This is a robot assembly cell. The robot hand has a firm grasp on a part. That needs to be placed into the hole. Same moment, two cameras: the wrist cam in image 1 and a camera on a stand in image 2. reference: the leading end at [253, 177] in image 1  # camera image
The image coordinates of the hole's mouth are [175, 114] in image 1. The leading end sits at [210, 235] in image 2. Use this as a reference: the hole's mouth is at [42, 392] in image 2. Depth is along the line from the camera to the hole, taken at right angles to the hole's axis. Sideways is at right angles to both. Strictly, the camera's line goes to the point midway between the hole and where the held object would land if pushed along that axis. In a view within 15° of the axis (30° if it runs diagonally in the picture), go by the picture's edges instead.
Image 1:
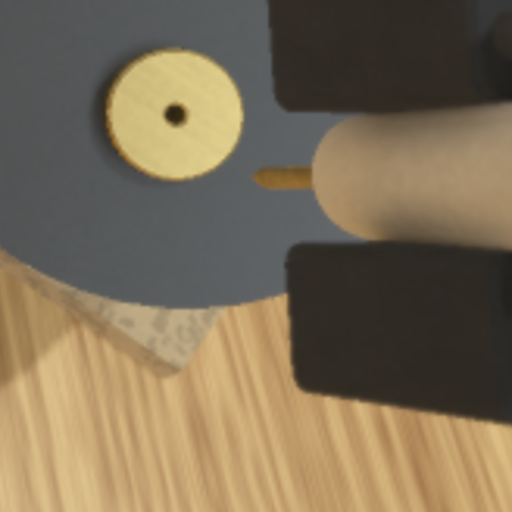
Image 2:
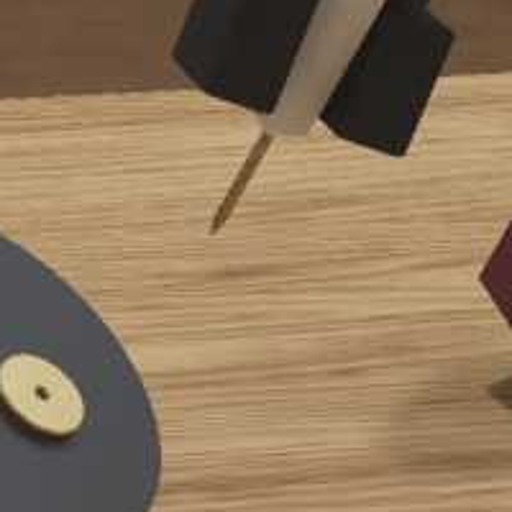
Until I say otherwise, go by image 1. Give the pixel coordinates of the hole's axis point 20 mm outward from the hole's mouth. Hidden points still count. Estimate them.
[224, 129]
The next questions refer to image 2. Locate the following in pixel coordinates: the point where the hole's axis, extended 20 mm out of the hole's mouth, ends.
[113, 308]
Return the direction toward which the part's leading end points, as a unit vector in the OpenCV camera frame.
[-0.43, 0.70, 0.57]
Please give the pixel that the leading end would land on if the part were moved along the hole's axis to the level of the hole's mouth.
[58, 414]
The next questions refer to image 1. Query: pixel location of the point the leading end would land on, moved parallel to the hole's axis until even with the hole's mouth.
[146, 137]
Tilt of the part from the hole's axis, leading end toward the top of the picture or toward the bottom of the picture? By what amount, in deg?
down, 6°
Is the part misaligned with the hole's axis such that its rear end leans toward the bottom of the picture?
no
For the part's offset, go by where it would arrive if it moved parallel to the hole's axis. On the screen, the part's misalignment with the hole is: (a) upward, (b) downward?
(b) downward
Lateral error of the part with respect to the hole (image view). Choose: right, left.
Left
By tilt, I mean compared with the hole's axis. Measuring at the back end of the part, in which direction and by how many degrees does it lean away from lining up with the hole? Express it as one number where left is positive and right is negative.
-8°
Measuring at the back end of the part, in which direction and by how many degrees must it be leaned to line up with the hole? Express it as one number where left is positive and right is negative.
+8°
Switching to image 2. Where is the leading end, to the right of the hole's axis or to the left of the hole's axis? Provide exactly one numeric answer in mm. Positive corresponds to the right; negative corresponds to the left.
3.8
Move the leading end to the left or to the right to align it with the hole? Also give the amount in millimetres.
left, 3.8 mm
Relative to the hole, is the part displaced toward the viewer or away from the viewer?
Toward the viewer
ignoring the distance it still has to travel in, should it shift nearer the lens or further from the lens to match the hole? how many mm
further from the lens, 1.6 mm
